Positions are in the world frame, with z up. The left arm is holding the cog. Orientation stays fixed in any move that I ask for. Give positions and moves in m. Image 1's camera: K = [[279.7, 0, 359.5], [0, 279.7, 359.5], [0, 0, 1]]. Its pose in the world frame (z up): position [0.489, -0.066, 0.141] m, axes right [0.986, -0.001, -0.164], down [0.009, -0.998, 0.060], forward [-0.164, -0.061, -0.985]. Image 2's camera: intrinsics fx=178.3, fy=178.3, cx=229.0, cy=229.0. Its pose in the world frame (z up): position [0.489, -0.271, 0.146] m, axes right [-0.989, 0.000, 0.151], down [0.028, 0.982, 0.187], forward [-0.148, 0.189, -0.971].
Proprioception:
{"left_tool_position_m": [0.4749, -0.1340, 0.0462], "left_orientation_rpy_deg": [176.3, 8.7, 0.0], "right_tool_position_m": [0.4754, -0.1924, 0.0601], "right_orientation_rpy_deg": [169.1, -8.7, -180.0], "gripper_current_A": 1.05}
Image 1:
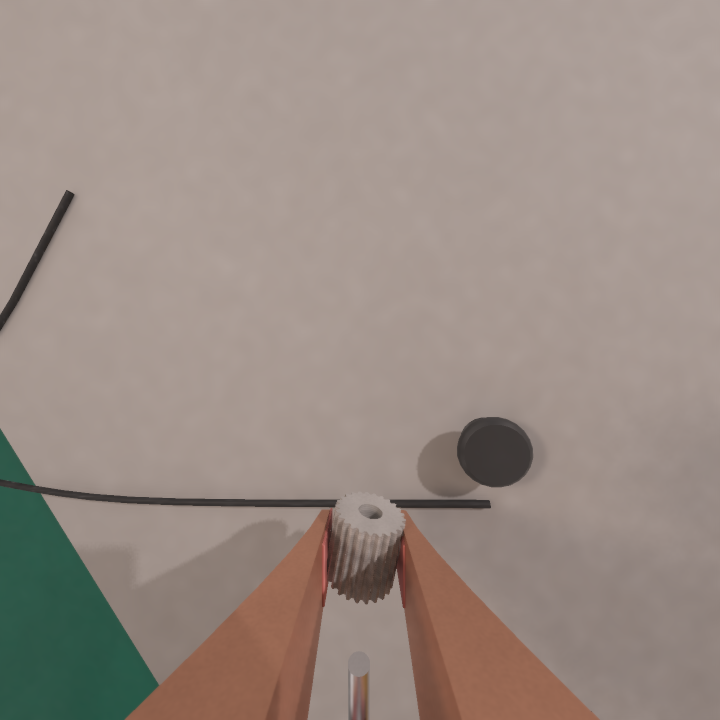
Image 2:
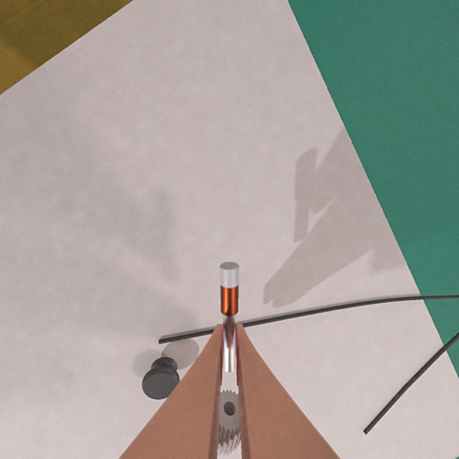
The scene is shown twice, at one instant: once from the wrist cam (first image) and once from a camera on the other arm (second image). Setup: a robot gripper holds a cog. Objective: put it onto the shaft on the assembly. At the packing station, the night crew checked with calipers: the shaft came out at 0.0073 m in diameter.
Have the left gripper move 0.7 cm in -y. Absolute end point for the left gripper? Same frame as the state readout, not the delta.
[0.4749, -0.1410, 0.0462]

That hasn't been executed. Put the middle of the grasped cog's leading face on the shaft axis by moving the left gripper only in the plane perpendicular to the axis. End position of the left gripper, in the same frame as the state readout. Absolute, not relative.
[0.4749, -0.1340, 0.0461]
